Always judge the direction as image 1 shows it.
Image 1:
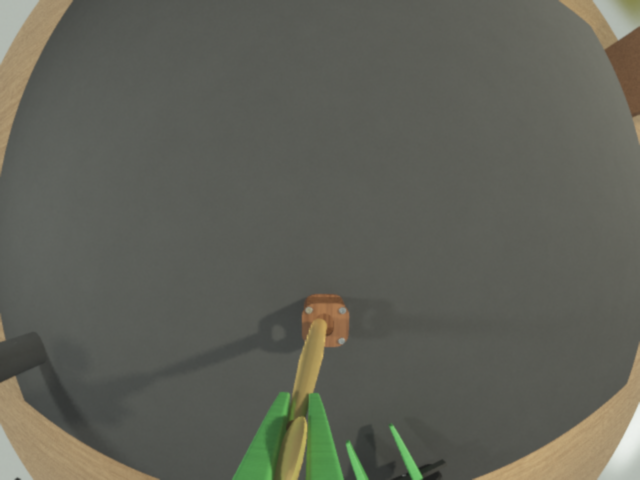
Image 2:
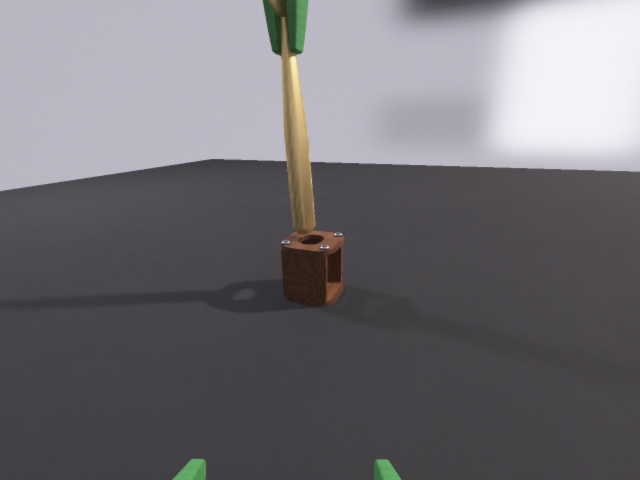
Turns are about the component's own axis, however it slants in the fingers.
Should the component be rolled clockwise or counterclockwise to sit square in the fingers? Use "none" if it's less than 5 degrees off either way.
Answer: counterclockwise
